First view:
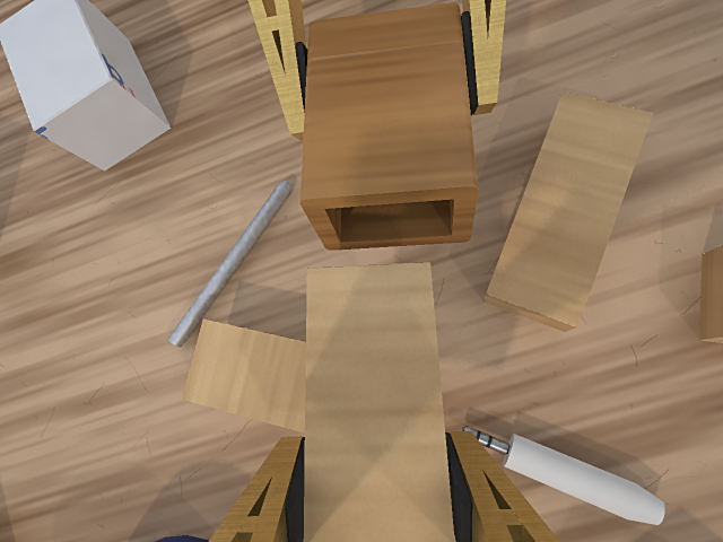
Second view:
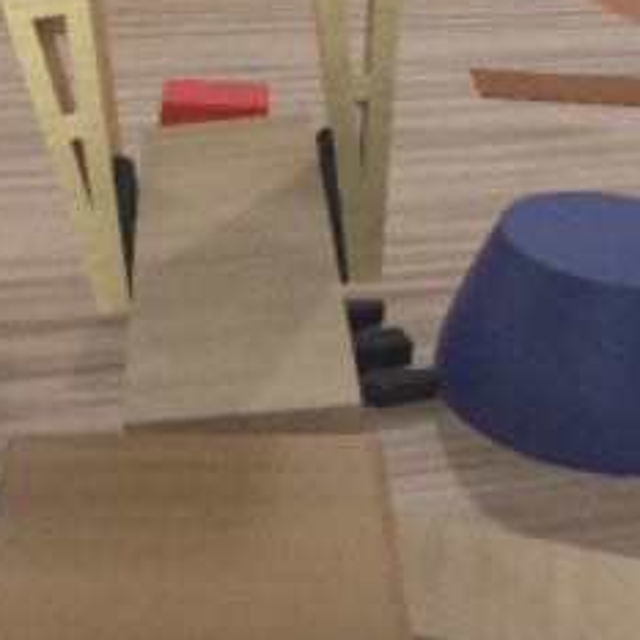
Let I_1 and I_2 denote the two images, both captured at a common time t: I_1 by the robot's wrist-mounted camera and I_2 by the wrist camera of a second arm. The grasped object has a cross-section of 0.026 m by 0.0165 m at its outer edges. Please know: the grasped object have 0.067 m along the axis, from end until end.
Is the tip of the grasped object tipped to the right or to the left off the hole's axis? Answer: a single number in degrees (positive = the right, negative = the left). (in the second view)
2
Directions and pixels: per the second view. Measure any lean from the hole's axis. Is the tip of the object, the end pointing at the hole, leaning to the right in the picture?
Yes
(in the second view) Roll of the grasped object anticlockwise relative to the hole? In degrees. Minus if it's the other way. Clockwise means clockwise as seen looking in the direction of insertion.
-5
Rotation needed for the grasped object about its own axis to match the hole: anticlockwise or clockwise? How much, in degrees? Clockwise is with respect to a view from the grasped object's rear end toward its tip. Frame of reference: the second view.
Anticlockwise, 5°
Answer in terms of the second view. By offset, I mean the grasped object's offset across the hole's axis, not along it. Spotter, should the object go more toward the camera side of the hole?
Yes
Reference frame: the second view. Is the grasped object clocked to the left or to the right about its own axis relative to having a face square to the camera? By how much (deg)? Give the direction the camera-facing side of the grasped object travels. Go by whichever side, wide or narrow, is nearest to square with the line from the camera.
Left, 3°
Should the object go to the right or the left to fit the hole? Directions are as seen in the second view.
It should go to the left.
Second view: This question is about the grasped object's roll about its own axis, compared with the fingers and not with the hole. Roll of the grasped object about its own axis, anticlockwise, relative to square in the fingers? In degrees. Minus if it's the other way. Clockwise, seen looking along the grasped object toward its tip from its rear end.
2
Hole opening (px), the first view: x=392, y=222
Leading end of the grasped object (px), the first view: x=370, y=278
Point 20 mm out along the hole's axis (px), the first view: x=394, y=307
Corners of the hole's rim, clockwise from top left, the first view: x=324, y=208, x=454, y=199, x=451, y=235, x=340, y=242
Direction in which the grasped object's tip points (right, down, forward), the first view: [-0.03, -0.93, 0.35]
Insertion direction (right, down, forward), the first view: [0.00, -0.94, 0.35]
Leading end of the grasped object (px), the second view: x=247, y=466
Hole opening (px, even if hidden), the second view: x=195, y=529
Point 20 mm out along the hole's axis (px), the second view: x=199, y=399
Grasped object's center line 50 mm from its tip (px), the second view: x=233, y=224
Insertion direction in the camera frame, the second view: [-0.05, 0.62, -0.79]
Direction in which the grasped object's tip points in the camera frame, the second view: [-0.02, 0.62, -0.79]
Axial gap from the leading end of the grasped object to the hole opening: 12.0 mm
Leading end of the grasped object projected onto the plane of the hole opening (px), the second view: x=248, y=549
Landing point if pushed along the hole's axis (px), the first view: x=369, y=230
